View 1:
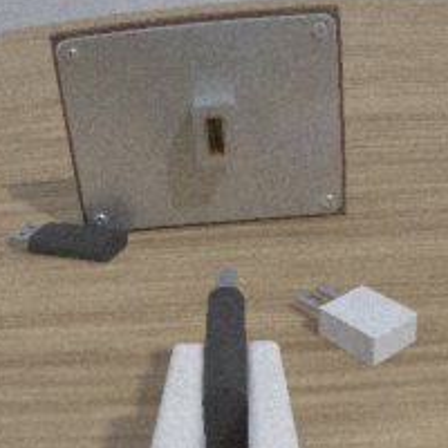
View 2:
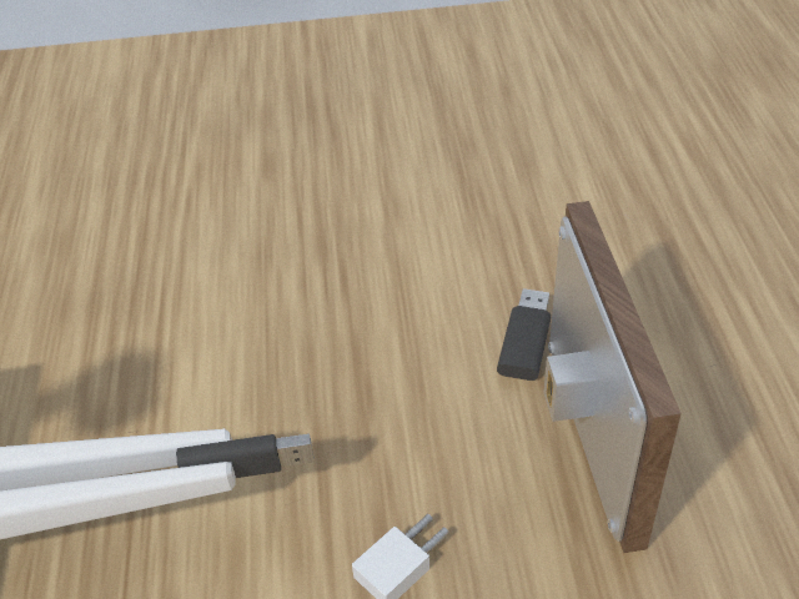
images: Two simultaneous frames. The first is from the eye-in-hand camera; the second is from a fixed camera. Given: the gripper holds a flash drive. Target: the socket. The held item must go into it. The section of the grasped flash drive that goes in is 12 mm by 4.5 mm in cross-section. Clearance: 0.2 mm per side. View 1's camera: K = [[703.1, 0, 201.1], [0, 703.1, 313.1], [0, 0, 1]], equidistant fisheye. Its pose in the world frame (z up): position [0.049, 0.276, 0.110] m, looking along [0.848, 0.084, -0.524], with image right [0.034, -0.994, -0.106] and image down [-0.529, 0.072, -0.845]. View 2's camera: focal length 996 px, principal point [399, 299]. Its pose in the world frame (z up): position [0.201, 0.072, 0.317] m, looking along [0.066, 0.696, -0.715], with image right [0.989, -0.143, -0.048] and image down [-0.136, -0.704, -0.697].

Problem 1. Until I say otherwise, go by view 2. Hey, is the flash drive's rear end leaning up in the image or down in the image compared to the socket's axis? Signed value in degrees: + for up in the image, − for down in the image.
0
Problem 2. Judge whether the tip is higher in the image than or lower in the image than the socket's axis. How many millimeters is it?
8.3 mm lower
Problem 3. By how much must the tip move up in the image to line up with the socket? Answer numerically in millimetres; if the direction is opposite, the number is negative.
8.3
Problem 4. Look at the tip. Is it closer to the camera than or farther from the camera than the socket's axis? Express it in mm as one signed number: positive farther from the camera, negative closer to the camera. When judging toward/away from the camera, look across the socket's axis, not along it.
5.8
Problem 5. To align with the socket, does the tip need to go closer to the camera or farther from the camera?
closer
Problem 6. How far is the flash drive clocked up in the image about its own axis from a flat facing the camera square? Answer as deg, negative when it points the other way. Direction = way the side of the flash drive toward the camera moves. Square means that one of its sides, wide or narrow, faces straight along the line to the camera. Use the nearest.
34
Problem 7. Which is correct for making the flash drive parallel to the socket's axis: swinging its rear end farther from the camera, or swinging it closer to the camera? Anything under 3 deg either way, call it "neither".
neither
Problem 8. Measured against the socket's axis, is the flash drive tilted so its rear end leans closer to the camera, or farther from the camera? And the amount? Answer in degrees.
0 deg
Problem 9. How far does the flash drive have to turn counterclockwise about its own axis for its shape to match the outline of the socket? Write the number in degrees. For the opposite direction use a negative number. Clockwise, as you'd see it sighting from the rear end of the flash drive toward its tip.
3
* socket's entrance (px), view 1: [215, 136]
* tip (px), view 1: [227, 291]
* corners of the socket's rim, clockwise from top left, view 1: [206, 119], [221, 117], [224, 153], [210, 154]
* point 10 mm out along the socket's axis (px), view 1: [214, 145]
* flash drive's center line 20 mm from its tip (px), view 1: [226, 341]
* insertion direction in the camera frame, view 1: [0.03, -0.53, 0.85]
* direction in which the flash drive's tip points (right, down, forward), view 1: [0.03, -0.53, 0.85]
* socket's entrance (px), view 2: [549, 389]
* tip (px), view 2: [312, 447]
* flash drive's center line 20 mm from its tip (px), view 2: [255, 456]
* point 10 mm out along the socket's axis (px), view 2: [522, 393]
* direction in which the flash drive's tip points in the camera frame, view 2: [0.99, -0.14, 0.07]
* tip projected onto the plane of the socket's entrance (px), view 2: [550, 413]
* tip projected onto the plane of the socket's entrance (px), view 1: [227, 162]
